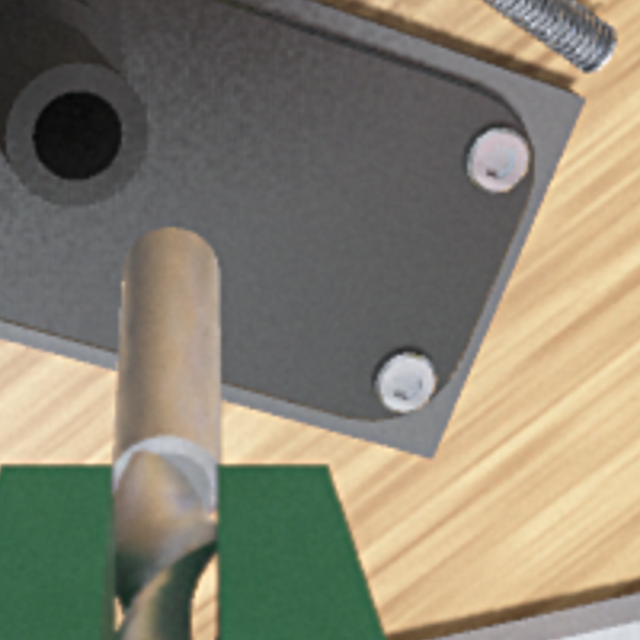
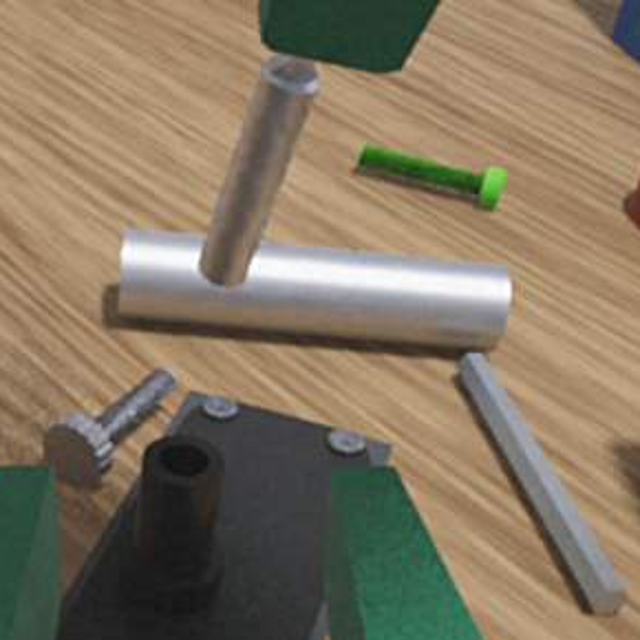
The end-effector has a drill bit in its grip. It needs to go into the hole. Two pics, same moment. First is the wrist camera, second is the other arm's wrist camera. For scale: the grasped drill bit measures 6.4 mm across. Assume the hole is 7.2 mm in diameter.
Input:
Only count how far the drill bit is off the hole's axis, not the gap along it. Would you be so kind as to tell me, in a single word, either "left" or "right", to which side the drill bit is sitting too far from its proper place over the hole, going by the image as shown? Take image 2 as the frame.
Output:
right

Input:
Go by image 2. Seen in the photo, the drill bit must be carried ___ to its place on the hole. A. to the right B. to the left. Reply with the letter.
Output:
B

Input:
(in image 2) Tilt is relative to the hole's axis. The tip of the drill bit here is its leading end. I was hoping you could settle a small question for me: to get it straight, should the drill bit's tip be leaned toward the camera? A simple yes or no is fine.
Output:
Yes

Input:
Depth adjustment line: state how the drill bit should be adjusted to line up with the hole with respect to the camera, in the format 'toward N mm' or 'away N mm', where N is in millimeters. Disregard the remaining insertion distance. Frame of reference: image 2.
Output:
toward 1 mm

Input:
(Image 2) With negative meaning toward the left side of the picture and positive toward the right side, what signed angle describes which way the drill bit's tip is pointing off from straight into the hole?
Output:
-9.2°

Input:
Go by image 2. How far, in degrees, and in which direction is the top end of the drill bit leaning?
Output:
9.2° to the right

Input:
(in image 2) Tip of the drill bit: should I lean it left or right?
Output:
Right.
